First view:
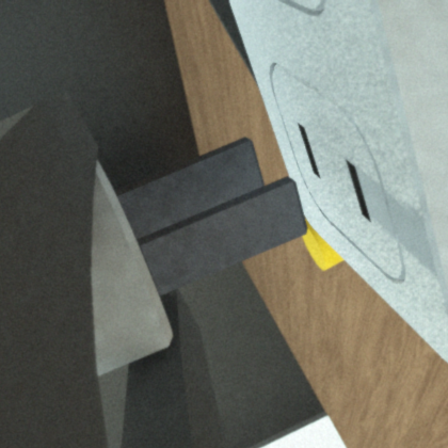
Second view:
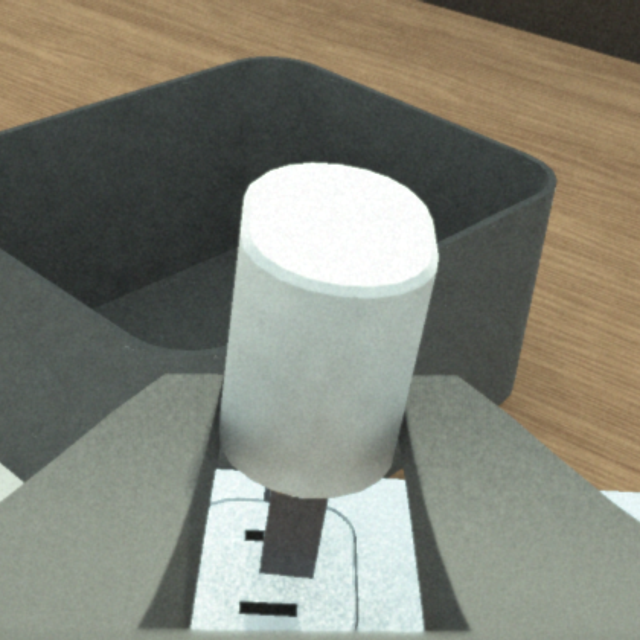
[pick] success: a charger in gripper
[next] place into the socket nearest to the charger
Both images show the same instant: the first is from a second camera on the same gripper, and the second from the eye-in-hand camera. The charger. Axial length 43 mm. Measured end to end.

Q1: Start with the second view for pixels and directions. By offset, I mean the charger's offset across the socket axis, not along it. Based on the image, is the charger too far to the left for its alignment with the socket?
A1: No

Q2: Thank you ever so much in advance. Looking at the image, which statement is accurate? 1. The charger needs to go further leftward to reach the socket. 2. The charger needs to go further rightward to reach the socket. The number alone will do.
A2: 1

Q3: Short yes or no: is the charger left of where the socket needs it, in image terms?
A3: No

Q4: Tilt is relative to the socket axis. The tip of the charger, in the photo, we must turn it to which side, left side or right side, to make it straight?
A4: right

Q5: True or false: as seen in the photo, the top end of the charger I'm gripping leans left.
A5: False
